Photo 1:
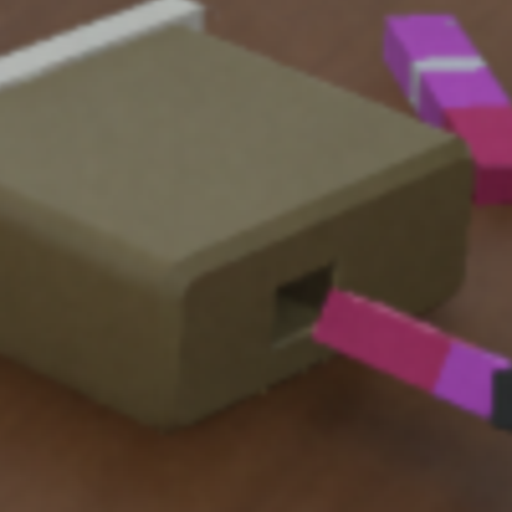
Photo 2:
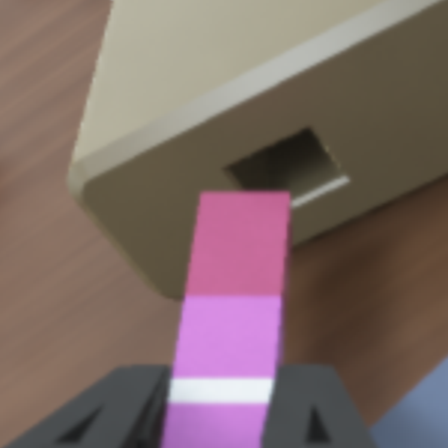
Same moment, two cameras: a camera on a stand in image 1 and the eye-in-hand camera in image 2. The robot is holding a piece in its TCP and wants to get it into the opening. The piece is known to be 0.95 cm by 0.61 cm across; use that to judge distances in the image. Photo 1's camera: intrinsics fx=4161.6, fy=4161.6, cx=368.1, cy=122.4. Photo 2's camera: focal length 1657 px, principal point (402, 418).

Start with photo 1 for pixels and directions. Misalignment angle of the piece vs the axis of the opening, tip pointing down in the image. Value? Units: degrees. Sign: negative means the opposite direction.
0
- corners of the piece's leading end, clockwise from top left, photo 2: (207, 193), (285, 193), (287, 231), (211, 231)
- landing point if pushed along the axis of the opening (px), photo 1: (290, 295)
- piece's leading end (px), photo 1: (341, 318)
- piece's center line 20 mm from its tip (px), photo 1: (474, 378)
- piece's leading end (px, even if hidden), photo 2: (247, 212)
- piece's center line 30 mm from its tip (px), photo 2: (226, 396)
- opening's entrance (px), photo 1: (306, 304)
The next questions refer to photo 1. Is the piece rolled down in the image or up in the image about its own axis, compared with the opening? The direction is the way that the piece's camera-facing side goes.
up
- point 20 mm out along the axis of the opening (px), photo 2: (275, 284)
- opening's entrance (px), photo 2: (285, 174)
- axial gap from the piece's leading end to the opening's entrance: 7.9 mm
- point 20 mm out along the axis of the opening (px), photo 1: (436, 363)
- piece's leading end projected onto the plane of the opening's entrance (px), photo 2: (252, 171)
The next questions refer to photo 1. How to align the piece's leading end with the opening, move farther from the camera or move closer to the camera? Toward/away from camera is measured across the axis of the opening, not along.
farther
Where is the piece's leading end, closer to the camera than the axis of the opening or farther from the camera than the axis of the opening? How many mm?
closer, 3.7 mm
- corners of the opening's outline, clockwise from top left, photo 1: (277, 290), (338, 262), (334, 318), (273, 347)
